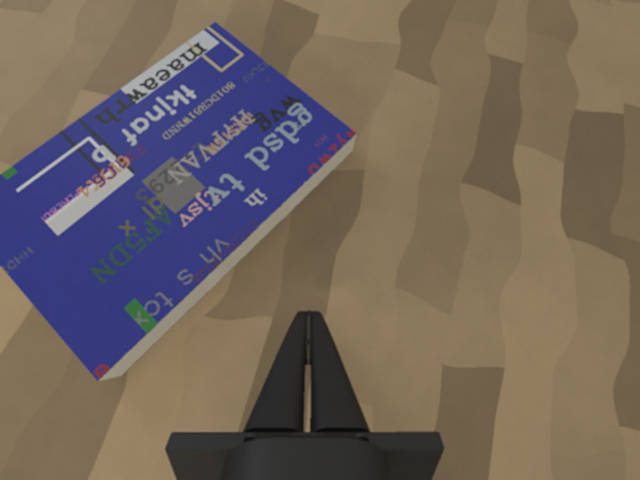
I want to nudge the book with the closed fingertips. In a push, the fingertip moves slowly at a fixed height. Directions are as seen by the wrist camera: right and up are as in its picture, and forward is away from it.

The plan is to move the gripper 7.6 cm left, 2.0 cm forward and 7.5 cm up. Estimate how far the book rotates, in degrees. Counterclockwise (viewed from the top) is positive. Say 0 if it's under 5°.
0

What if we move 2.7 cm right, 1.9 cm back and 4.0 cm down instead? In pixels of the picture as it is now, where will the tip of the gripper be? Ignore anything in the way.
(362, 404)
